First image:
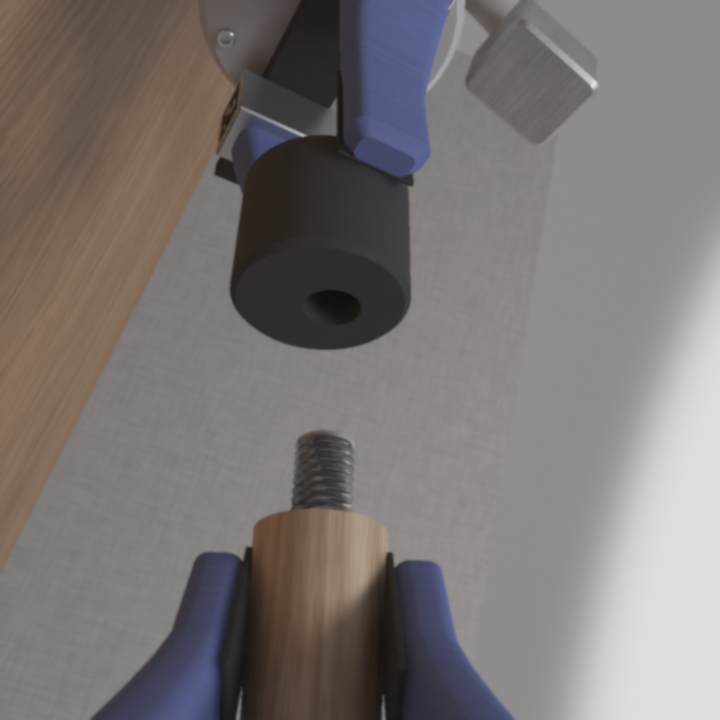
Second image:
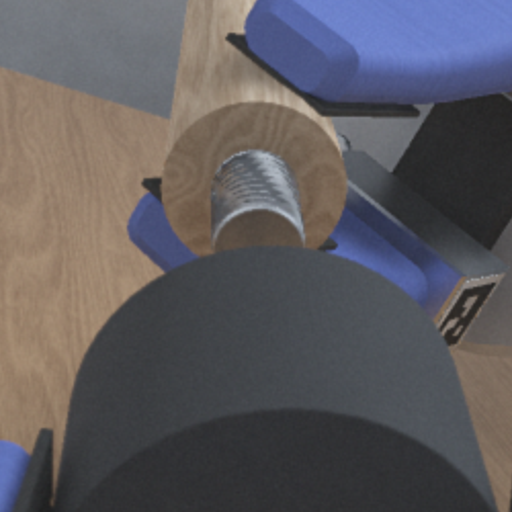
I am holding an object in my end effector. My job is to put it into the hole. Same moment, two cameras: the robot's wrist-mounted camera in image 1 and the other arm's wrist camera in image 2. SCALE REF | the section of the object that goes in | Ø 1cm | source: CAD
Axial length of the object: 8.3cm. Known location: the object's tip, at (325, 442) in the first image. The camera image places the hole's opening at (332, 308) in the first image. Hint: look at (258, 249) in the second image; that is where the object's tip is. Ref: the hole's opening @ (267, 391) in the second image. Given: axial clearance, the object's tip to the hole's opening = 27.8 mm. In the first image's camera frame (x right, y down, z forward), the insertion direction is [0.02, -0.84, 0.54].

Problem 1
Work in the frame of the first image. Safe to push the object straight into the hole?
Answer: Yes. It's lined up and straight, so guide it straight in.
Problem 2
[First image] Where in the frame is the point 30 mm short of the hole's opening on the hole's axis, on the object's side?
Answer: (324, 455)
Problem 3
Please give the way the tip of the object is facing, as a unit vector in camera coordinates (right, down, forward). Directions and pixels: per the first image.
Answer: [0.02, -0.84, 0.54]
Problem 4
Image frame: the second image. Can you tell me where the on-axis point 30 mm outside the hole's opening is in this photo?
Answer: (257, 239)
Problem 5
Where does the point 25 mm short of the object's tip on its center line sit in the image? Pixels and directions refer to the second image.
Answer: (252, 156)
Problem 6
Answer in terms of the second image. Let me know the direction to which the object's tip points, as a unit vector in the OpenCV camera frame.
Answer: [0.09, 0.32, -0.94]
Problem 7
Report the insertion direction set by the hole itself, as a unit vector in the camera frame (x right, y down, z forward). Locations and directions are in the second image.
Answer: [0.09, 0.32, -0.94]
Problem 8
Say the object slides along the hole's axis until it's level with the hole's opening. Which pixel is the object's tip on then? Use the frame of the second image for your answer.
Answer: (268, 391)
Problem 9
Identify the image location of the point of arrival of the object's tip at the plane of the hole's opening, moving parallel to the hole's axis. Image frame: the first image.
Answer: (332, 307)
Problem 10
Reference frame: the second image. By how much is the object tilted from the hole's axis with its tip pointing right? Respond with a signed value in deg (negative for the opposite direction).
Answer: 0
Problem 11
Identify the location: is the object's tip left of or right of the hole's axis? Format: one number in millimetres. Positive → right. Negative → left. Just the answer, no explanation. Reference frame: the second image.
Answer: 0
